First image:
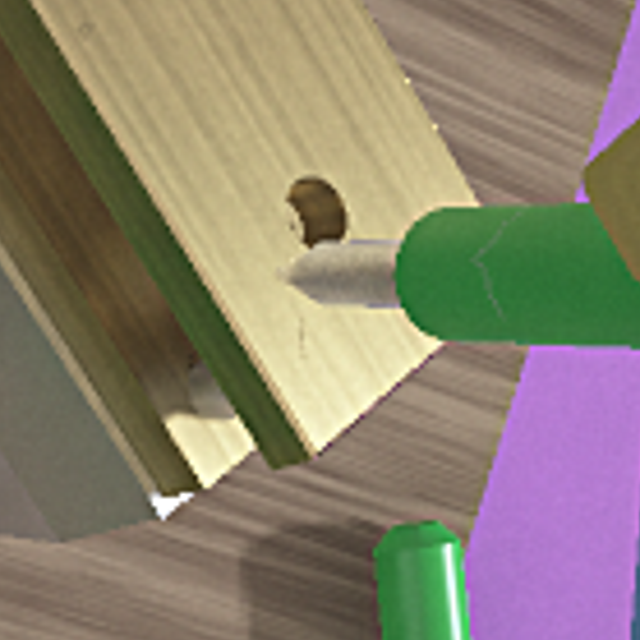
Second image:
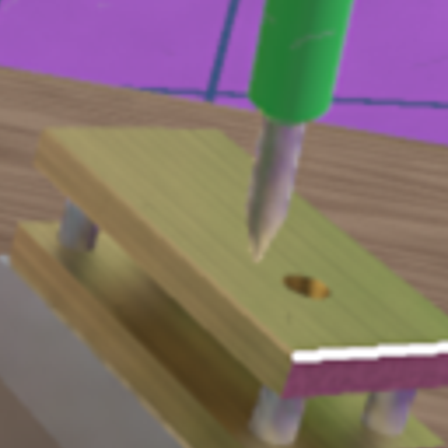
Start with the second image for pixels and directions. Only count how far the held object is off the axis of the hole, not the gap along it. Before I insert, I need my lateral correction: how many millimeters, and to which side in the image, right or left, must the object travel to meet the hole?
6 mm, right
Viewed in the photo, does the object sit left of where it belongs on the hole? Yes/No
Yes
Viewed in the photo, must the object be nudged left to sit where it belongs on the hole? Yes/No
No
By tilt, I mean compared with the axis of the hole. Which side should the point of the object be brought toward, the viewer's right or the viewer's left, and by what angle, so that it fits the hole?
The viewer's left, 5°
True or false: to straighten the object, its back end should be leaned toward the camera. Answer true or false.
false
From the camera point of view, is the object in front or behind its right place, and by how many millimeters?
In front, 7 mm
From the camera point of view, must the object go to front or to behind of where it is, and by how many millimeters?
To behind, 7 mm
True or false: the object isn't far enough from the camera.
True
